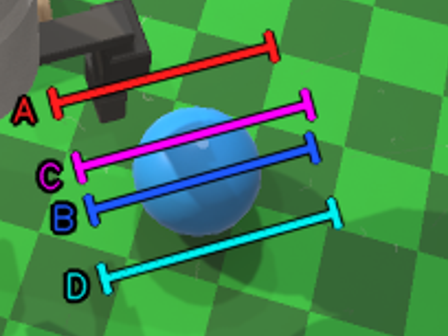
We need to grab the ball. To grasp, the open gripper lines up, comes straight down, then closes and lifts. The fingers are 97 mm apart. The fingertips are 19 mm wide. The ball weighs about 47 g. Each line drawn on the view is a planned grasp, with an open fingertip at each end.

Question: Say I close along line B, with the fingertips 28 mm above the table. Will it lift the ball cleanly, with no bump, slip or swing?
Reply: Yes
